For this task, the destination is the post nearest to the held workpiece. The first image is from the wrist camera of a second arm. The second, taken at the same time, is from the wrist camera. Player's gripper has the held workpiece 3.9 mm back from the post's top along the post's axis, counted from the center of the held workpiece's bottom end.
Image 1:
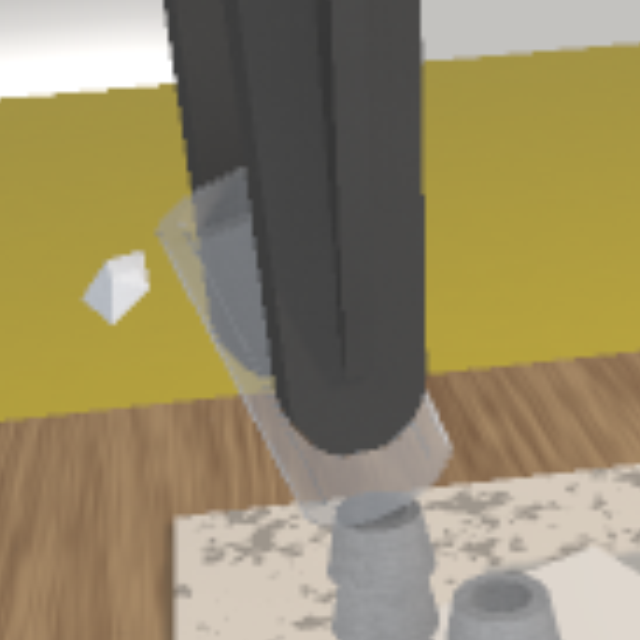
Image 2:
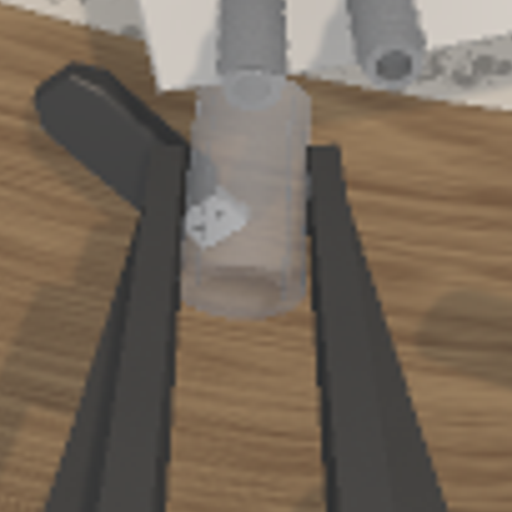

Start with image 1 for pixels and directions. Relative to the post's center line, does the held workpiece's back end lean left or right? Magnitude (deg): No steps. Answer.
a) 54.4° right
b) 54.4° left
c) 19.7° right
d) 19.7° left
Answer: d

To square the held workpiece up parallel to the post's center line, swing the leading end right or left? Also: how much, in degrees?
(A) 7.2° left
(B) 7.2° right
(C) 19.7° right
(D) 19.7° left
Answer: D

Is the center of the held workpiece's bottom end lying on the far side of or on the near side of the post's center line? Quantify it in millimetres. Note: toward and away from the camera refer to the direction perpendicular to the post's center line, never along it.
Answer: 0 mm

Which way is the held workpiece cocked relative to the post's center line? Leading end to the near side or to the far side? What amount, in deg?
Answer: far side, 4.1°

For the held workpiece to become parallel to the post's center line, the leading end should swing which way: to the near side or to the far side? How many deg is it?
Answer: near side, 4.1°
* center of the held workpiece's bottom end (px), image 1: (376, 476)
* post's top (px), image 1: (378, 510)
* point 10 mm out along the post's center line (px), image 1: (371, 422)
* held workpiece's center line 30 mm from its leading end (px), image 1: (254, 232)
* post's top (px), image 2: (252, 88)
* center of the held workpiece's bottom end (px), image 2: (253, 101)
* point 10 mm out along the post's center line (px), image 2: (253, 124)
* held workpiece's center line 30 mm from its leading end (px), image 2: (242, 268)
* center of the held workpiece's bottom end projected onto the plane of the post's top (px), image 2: (253, 88)
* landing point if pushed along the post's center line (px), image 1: (378, 510)
